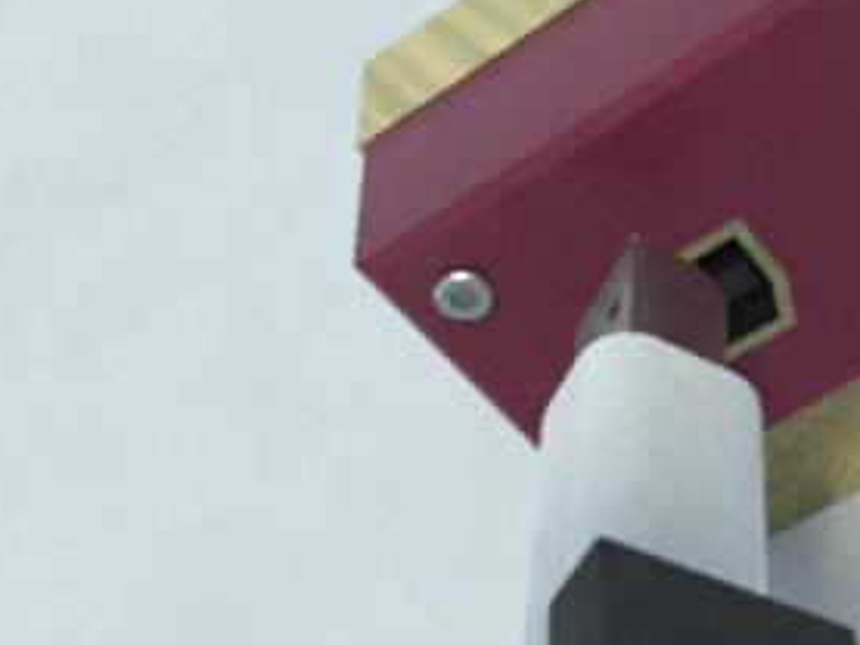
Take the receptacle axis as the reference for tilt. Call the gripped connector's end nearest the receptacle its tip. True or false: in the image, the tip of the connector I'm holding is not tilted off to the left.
True
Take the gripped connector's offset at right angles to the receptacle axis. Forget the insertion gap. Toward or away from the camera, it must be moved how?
Away from the camera
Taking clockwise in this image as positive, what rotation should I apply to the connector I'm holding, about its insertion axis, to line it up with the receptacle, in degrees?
+27.1°
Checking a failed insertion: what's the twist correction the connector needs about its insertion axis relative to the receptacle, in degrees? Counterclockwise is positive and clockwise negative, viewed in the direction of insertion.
-27.1°
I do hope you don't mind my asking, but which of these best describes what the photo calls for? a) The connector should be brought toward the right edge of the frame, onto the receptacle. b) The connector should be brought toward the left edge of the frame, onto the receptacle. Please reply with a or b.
a
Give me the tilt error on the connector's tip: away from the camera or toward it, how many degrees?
Away from the camera, 3.9°
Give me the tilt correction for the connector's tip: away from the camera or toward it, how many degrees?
Toward the camera, 3.9°
